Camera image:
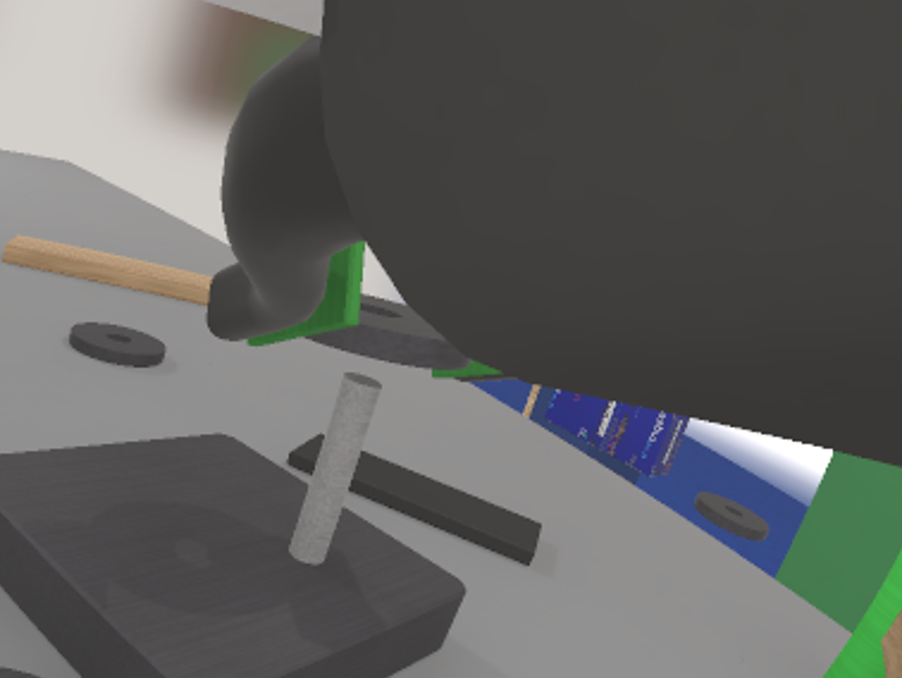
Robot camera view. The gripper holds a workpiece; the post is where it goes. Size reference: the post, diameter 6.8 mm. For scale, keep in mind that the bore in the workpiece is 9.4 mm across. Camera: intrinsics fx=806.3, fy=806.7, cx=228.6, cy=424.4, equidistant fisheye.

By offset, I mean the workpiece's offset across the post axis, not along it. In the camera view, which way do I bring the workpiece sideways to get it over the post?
To the right
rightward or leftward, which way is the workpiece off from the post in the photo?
leftward
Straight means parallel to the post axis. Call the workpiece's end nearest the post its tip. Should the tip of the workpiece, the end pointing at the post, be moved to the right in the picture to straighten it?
No
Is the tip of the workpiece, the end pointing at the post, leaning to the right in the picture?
Yes
